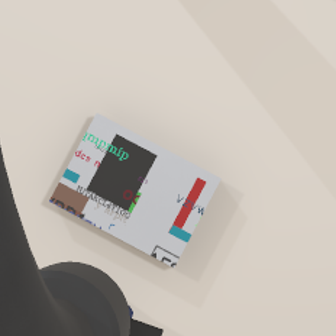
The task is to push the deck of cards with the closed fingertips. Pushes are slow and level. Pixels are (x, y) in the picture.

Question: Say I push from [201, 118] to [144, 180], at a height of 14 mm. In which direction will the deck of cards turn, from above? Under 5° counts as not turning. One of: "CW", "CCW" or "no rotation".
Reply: no rotation
